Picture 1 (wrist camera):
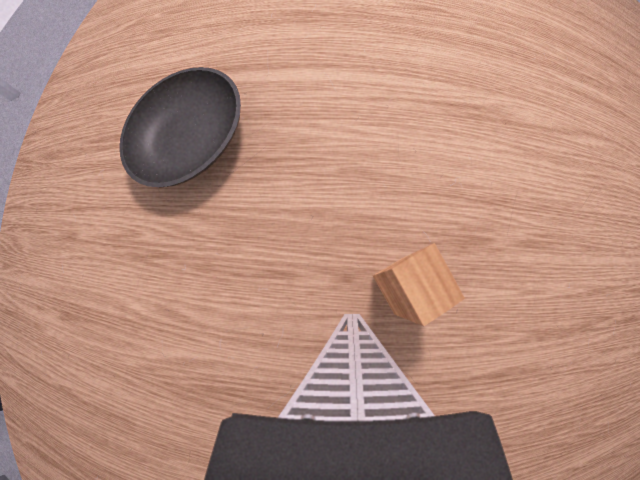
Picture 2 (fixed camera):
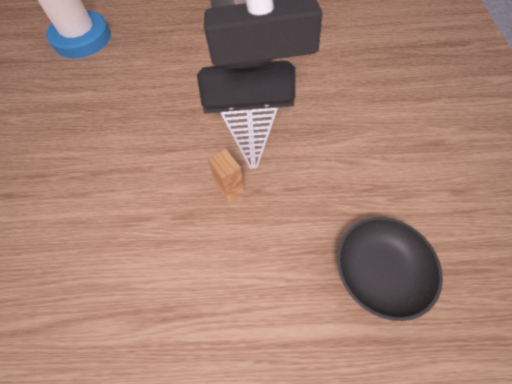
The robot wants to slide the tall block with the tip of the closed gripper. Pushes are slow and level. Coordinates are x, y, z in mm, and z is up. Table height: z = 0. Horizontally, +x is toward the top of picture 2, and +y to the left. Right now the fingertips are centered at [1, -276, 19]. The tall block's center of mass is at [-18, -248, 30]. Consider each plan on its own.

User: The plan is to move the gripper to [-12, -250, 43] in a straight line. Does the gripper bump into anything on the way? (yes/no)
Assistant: yes

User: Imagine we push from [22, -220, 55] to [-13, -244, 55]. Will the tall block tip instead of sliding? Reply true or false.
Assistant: true

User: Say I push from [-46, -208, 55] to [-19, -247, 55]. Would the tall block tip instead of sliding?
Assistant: Yes.
